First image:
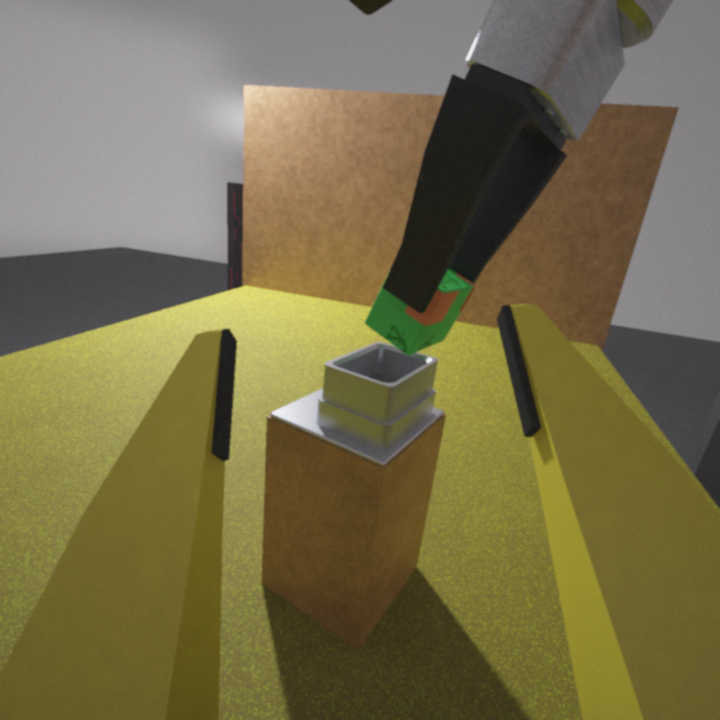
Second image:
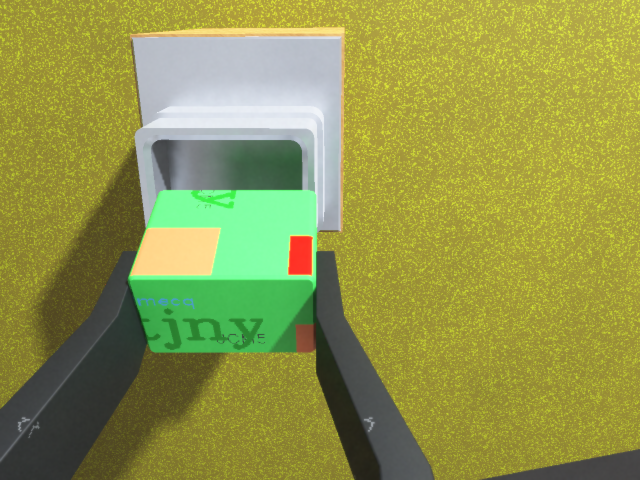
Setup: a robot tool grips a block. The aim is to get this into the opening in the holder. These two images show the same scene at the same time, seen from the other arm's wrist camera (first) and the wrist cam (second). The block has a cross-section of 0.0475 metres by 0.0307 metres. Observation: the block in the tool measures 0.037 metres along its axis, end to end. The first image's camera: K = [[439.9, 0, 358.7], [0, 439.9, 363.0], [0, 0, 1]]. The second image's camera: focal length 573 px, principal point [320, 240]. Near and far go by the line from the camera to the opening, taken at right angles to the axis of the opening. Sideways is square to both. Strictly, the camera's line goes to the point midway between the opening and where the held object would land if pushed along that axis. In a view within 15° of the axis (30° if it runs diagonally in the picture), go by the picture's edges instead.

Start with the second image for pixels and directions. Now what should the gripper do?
Swing the block's rear end 12° to the left and 16° toward the viewer, pivoting on its leading end. Move the block 10 mm to the left and 2 mm toward the viewer. Then slide it straight in.
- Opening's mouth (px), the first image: [384, 361]
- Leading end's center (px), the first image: [405, 332]
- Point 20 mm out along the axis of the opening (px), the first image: [388, 327]
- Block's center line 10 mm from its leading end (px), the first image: [414, 317]
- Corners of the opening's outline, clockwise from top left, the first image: [333, 364], [380, 344], [430, 358], [388, 382]
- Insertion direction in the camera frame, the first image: [-0.10, 0.93, 0.35]
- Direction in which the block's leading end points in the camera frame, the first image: [-0.40, 0.79, 0.46]
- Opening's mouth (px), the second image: [227, 191]
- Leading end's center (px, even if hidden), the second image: [241, 228]
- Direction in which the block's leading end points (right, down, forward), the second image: [0.00, -0.66, 0.75]
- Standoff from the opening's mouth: 17 mm
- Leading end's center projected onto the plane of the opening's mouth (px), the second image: [249, 211]
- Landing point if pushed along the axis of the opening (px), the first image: [401, 361]
